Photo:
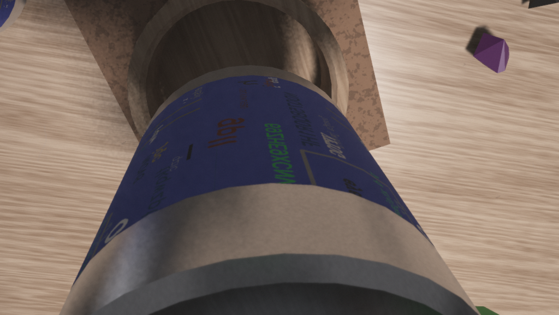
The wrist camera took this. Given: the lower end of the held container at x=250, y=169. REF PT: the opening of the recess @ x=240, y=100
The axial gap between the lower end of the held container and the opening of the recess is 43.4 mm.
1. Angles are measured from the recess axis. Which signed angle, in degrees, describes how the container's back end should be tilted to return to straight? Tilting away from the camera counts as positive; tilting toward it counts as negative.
-2°
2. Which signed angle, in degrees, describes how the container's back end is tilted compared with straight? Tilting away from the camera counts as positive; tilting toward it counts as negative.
+2°
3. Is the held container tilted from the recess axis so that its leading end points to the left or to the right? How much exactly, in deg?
Left, 2°
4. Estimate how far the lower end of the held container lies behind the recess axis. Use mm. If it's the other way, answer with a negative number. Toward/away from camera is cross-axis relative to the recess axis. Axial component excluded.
8.5
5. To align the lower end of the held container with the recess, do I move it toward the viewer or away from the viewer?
Toward
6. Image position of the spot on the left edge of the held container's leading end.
x=148, y=169
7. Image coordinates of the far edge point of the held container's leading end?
x=248, y=247
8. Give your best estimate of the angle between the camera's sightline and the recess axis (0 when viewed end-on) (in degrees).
17°
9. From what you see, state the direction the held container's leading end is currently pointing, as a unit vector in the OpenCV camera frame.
[-0.10, -0.45, 0.89]
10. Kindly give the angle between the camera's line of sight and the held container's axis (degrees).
28°
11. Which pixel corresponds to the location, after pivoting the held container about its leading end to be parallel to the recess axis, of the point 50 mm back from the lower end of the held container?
x=252, y=281
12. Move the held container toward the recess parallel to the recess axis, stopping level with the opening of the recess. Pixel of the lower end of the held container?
x=249, y=120
